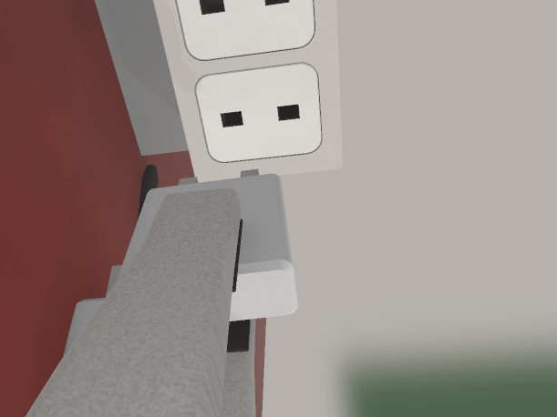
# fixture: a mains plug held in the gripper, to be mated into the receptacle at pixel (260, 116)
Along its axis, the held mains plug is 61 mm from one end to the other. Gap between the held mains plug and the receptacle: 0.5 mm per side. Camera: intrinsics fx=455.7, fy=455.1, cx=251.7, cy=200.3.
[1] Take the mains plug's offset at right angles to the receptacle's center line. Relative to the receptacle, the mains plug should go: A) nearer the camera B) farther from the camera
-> A

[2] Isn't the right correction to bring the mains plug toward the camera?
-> Yes

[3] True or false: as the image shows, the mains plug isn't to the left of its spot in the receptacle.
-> False

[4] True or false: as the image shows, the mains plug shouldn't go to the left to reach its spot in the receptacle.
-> True

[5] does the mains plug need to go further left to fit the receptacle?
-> no
